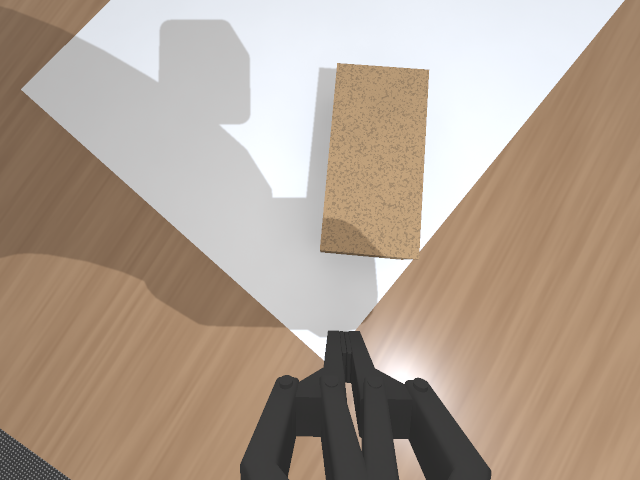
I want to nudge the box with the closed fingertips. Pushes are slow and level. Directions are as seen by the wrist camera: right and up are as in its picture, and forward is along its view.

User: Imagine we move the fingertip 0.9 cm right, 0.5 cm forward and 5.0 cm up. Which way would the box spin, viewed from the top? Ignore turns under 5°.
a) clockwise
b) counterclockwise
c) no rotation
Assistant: c

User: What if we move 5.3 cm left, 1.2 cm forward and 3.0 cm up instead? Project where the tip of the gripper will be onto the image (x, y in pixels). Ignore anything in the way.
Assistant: [242, 280]

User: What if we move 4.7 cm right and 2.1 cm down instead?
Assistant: [439, 388]
